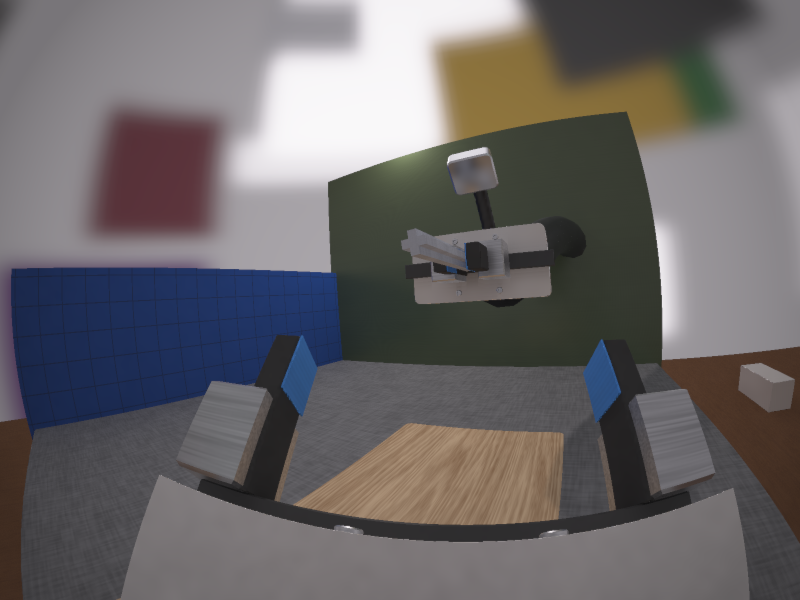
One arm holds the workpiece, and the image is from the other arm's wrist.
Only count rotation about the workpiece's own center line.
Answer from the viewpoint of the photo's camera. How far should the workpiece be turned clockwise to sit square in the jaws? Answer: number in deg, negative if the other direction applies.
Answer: 6
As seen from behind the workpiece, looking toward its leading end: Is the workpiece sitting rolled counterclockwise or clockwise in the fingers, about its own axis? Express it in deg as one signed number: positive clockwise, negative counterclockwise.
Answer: 6
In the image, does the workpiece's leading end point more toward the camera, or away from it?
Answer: toward
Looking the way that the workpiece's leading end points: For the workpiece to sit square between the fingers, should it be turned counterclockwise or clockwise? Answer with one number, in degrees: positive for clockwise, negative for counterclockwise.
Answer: -6
